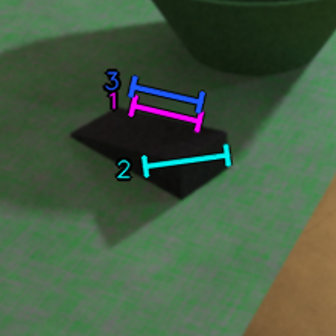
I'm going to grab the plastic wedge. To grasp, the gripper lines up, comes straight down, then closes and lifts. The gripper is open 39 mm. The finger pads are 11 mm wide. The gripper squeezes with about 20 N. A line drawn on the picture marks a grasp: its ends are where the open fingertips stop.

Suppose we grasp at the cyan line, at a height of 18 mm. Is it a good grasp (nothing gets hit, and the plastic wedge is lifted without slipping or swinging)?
No.
